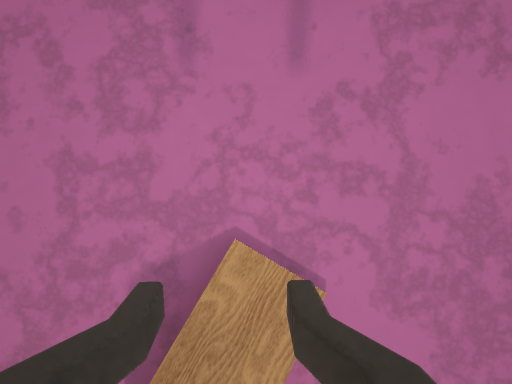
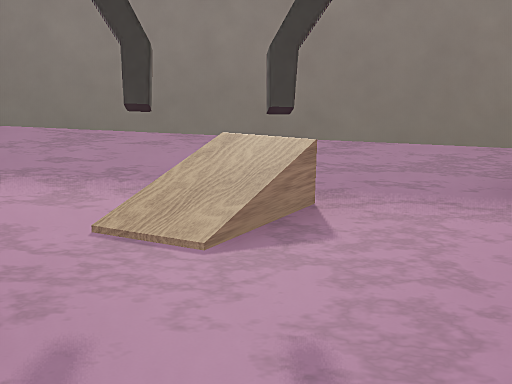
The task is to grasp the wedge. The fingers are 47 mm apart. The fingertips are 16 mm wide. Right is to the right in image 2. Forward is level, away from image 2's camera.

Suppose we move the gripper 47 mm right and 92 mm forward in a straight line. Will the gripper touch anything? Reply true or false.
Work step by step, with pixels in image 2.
Path of the gripper's tip: (209, 109) to (308, 100)
Height above the table: 53 mm to 53 mm
Nothing is in the way.
Answer: false
